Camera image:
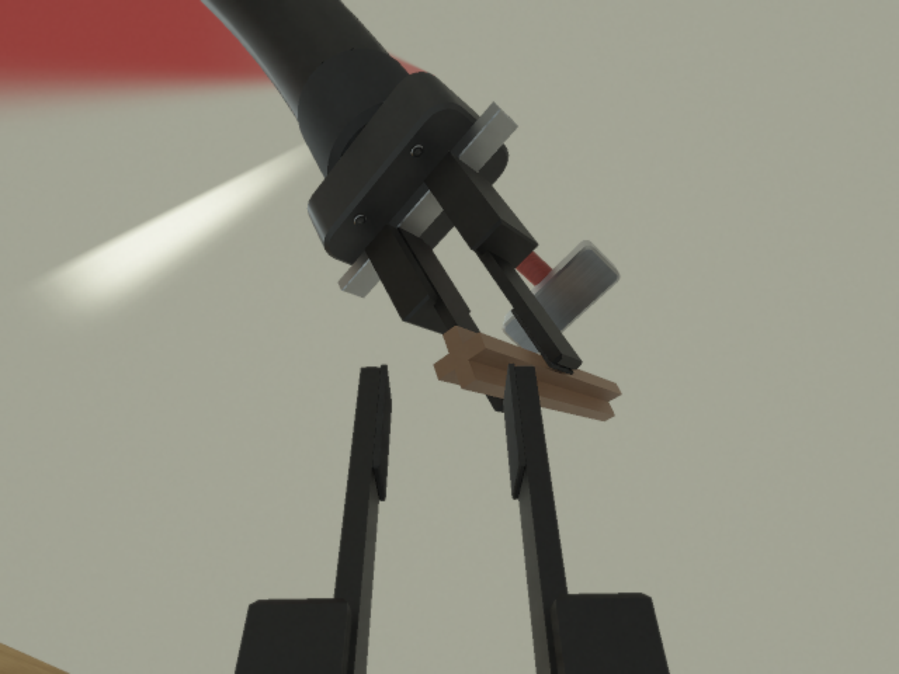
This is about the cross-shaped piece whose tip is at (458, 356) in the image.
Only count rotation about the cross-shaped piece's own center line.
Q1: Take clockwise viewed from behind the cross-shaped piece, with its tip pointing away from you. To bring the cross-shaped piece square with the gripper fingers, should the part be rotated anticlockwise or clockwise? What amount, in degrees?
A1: Clockwise, 10°

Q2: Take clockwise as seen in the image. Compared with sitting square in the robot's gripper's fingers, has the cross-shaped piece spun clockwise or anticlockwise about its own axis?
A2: Clockwise
